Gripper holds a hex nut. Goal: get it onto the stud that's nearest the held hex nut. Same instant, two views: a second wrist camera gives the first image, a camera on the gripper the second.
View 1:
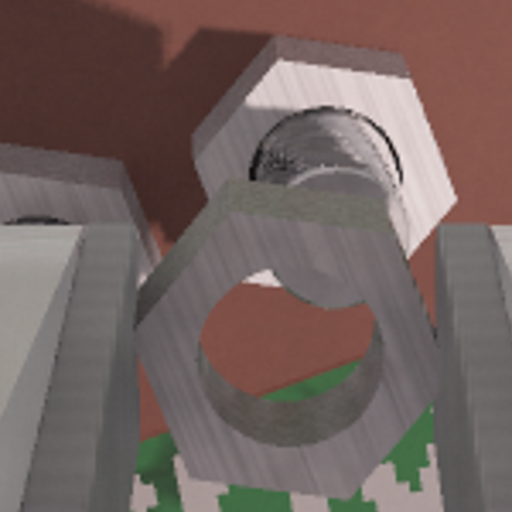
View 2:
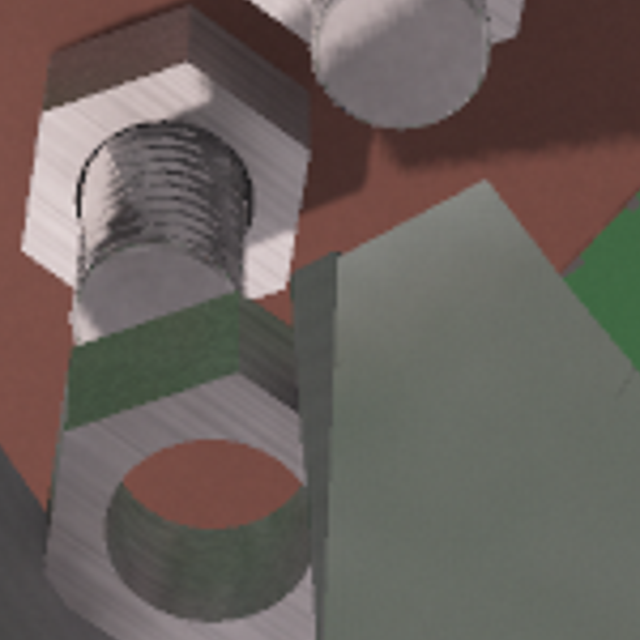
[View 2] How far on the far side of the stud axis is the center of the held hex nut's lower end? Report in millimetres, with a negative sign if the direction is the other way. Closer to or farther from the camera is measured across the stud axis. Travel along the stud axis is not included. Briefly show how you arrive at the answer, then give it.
View 2: leading end at (212, 440), stud at (157, 321)
View 1: leading end at (285, 315), stud at (336, 239)
Let g be the gap along the axis, d the offset away from view 2's camera, and s the offset to the right in view 2
s ≈ 2.6 mm
In view 2 it looks 4.8 mm out along the axis: 0.49 g + 0.87 d - 0.01 s = 4.8
In view 1 it looks 3.2 mm out along the axis: 0.28 g - 0.7 d - 0.66 s = 3.2
Solving: g = 13.0 mm, d = -1.8 mm
So: -1.8
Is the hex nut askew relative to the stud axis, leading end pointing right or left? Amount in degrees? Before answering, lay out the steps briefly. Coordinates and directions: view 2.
Leading end at (212, 440)
10 mm back along its center line: (210, 577)
If it were straight, that would be at (208, 573)
The difference has a component of 2.7 px right
At about 25.52 px/mm, that's 2.7 / 25.52 = 0.1 mm
Its back end leans asin(0.1 / 10) = 1° that way, so its leading end points left
So: 1° left
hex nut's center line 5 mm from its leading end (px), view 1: (289, 346)
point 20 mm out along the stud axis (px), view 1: (359, 359)
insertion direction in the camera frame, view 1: [-0.04, -0.23, 0.97]
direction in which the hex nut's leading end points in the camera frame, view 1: [-0.04, -0.21, 0.98]
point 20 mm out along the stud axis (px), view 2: (143, 567)
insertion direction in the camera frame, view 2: [0.03, -0.35, 0.93]
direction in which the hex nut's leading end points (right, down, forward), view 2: [0.02, -0.37, 0.93]
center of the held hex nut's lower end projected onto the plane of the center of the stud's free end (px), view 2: (216, 289)
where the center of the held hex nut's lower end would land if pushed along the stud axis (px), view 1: (276, 241)
